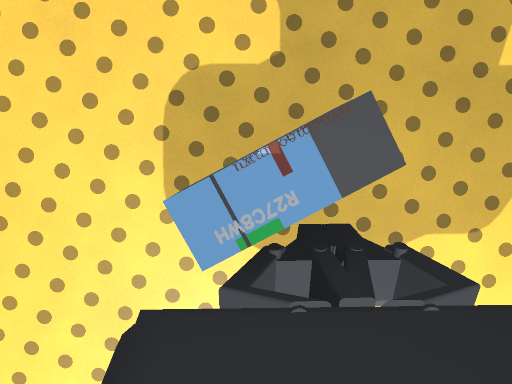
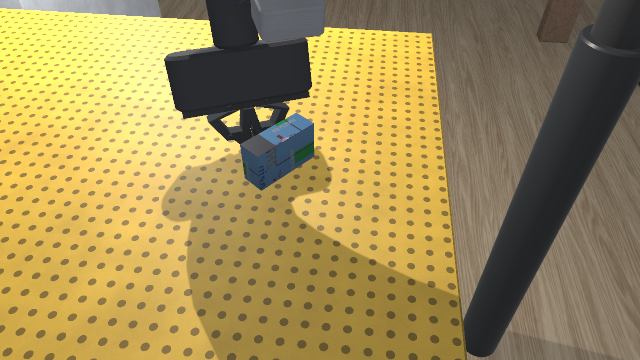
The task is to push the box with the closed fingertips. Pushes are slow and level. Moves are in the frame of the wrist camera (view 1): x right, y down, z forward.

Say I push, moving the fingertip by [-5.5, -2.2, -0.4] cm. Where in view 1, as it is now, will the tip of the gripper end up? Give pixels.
[184, 191]

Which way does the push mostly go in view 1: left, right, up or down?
left

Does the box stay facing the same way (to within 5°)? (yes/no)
no
